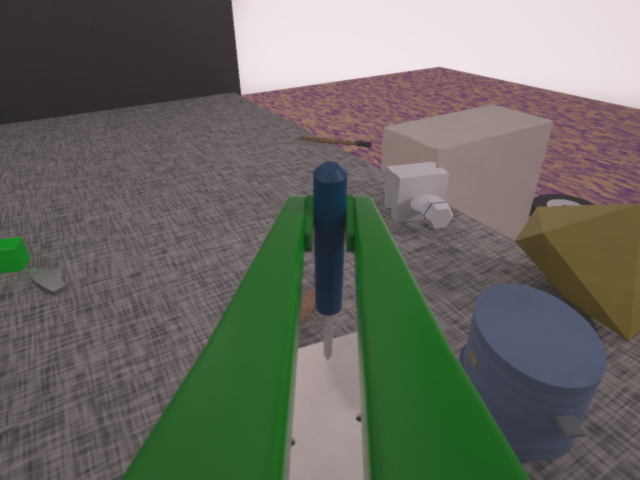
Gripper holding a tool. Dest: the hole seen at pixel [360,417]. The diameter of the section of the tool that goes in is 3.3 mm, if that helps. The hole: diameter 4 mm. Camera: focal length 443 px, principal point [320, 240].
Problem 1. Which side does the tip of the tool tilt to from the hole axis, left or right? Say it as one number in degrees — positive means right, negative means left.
-1

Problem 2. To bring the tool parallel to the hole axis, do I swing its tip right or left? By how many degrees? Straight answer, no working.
Right, 1°

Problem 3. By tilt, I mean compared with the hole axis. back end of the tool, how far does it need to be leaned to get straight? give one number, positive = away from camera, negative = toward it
+10°

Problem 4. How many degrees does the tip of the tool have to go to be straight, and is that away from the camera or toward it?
10°, toward the camera

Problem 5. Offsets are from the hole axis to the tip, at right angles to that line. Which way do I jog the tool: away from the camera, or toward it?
toward

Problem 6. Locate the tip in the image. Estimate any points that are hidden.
[327, 360]

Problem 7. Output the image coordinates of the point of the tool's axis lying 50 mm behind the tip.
[329, 266]

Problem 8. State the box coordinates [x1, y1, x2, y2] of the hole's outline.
[355, 413, 365, 421]

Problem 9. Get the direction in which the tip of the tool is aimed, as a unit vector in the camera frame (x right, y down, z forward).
[0.00, 0.75, 0.67]
